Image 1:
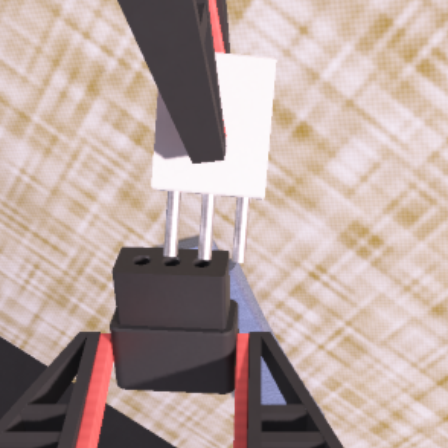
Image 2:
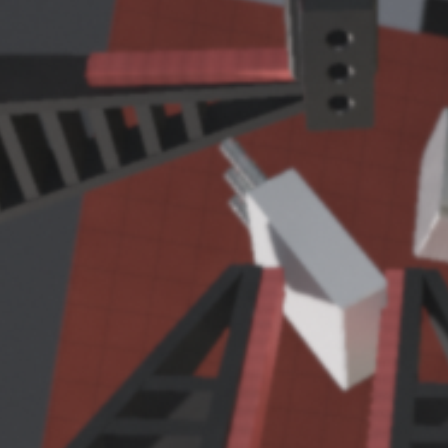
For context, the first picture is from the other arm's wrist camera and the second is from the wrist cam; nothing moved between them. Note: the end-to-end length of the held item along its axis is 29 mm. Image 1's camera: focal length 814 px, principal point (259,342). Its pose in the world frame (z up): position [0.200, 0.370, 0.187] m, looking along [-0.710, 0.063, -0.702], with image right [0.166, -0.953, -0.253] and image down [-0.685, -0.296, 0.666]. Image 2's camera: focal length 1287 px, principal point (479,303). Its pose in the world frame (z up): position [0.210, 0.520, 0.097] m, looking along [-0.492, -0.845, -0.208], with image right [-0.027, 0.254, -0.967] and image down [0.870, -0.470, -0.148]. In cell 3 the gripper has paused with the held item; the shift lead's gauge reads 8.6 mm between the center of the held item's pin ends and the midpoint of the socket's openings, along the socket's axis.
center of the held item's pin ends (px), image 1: (204,259)
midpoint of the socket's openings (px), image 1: (171,261)
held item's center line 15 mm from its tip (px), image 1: (212,155)
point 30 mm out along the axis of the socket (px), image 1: (160,83)
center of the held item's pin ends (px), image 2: (232,172)
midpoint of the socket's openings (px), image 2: (339,72)
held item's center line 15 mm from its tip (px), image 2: (299,255)
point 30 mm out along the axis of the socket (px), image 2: (360,259)
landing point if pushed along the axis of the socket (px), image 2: (231,123)
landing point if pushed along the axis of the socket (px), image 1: (206,307)

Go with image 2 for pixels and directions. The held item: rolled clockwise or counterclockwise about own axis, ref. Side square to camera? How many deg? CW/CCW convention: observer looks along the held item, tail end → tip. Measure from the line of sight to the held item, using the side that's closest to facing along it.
19° clockwise

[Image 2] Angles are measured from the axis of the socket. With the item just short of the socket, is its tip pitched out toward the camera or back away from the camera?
Out toward the camera

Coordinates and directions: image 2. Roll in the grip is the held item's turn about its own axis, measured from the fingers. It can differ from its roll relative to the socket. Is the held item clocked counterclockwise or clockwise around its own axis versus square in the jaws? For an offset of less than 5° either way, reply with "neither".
neither

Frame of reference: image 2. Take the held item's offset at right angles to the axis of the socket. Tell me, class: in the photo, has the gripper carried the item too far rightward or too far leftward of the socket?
It has carried it too far leftward.

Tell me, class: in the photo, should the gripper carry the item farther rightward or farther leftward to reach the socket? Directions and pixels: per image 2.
It should carry it farther rightward.

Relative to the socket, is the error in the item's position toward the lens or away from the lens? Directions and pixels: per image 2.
Away from the lens

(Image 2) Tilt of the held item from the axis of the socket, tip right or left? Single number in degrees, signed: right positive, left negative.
-28

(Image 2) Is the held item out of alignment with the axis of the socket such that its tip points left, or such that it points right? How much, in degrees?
28° left

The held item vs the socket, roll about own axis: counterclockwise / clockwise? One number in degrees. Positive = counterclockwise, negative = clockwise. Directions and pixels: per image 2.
2

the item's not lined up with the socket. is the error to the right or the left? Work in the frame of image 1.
to the right

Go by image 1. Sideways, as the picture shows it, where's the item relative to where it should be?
Too far right

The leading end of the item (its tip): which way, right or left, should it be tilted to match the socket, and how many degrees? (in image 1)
Right, 7°

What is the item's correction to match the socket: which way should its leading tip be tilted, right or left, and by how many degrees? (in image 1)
Right, 7 degrees
